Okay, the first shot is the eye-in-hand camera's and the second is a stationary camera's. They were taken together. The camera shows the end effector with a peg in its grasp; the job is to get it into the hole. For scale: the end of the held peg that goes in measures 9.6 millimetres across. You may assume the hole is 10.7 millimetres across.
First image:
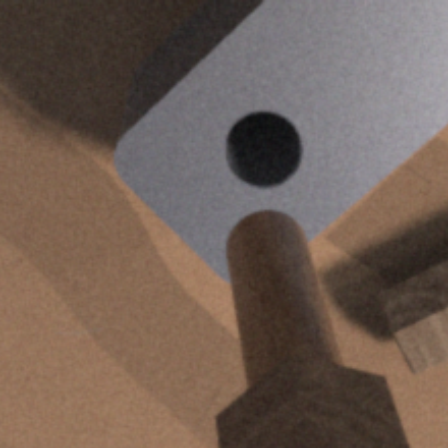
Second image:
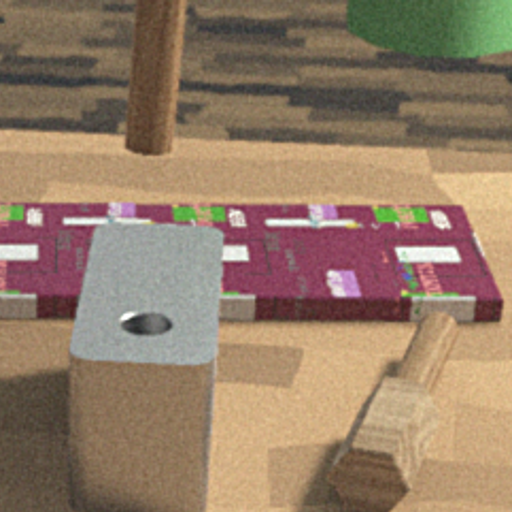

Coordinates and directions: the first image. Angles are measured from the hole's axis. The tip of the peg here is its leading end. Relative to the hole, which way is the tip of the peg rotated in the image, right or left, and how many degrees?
Left, 4 degrees
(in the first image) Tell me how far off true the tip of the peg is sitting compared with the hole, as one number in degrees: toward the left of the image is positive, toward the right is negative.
4°
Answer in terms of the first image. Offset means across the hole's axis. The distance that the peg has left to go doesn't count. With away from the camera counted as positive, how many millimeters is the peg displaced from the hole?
-1.1 mm
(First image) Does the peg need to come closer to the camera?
No.
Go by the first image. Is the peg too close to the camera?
Yes.
